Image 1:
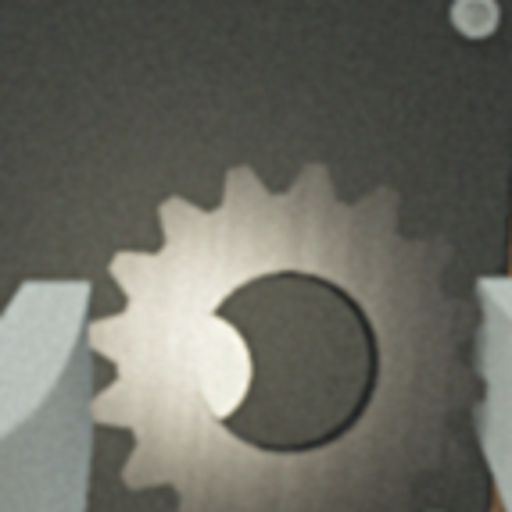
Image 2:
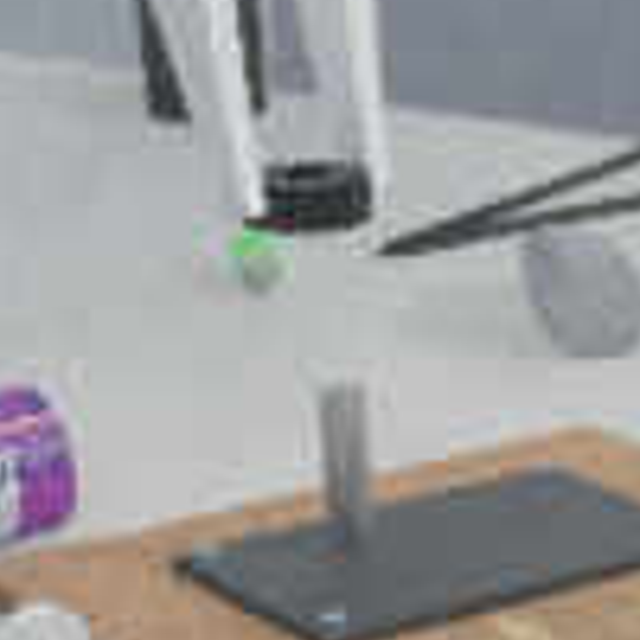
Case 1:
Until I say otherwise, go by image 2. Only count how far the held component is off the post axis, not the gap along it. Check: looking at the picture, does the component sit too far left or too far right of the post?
Too far left

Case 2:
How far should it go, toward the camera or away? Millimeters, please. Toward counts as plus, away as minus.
-4.5 mm
